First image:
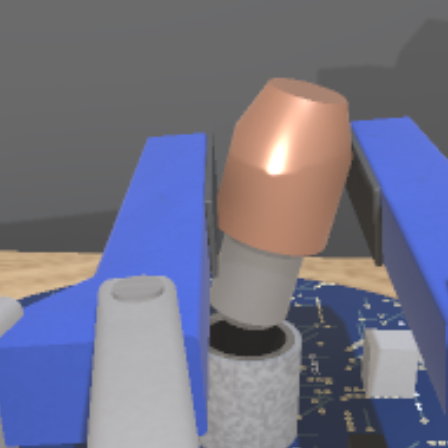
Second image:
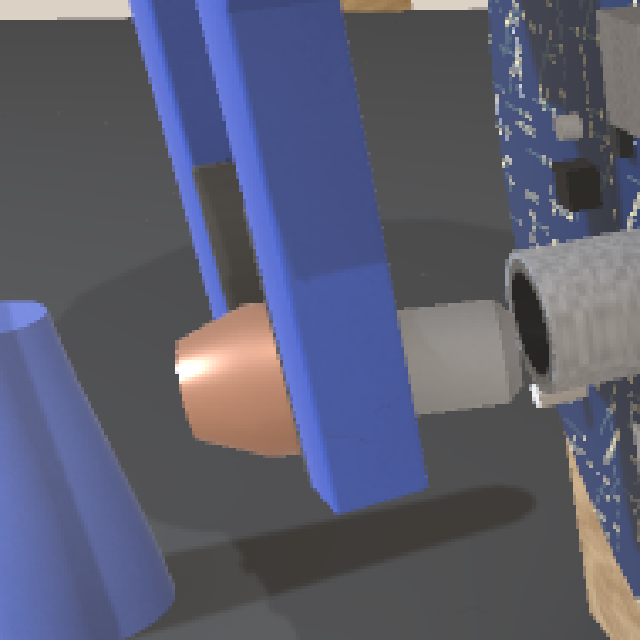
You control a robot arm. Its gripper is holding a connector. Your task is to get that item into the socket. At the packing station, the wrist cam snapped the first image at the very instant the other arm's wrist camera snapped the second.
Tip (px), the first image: (244, 315)
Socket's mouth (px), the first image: (245, 336)
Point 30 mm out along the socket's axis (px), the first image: (251, 135)
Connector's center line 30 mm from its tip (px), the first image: (299, 122)
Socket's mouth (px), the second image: (530, 323)
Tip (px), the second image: (516, 349)
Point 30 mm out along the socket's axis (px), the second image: (251, 381)
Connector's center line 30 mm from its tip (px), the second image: (233, 384)
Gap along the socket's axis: 2.0 mm
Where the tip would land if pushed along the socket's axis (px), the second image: (534, 345)
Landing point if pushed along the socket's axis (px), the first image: (243, 328)
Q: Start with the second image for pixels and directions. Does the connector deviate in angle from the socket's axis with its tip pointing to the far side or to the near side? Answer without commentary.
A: Near side
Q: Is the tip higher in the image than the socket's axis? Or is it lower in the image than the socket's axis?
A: Lower
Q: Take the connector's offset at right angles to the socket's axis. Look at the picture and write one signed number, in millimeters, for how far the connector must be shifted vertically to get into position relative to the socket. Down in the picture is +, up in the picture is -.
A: -2.4 mm
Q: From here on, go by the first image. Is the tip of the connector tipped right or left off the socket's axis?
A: Left
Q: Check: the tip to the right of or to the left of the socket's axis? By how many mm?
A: Left, 0.2 mm
